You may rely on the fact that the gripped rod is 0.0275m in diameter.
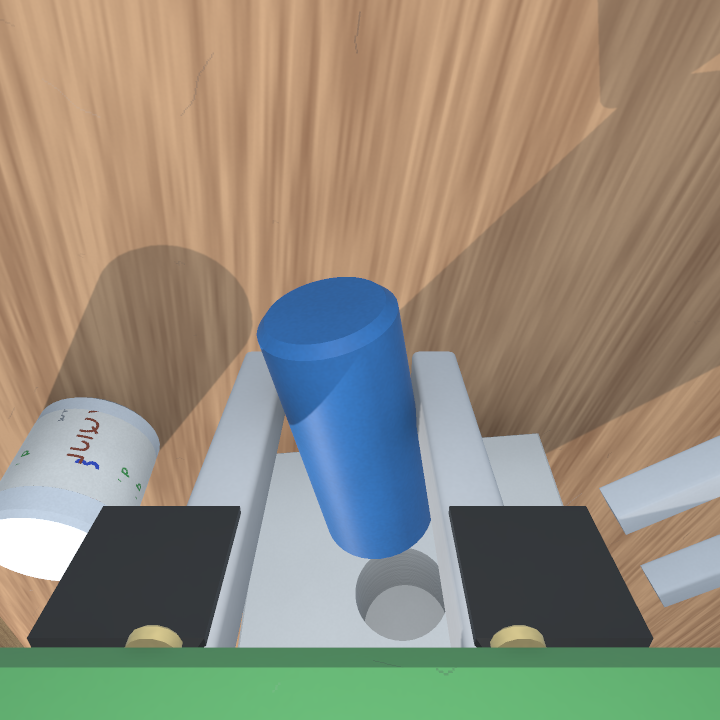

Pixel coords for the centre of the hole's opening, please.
(401,591)
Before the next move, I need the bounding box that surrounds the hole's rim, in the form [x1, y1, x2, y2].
[355, 547, 448, 640]
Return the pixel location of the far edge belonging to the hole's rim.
(395,547)
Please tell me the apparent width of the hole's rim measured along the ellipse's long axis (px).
94 px
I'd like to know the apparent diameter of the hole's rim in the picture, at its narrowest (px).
92 px
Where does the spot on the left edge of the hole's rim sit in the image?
(355,597)
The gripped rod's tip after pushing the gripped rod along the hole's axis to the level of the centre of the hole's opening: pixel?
(391,591)
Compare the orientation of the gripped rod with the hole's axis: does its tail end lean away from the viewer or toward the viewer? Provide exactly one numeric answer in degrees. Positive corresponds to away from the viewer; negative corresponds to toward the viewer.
5.7
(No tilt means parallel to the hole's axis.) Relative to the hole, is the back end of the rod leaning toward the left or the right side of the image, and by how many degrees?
Toward the left side, 4.2 degrees
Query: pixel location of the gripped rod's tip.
(380,515)
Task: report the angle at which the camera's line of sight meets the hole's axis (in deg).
24.0 degrees
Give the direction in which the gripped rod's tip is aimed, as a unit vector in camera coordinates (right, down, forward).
[0.19, 0.79, 0.58]
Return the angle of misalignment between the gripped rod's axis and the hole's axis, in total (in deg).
7.1 degrees
